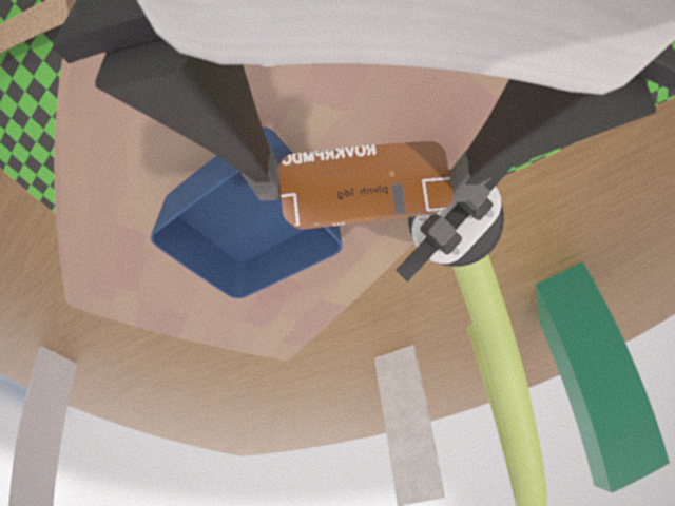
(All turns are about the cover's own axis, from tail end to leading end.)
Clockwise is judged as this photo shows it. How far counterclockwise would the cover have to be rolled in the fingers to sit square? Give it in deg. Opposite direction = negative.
-7

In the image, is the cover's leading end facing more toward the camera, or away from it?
Away
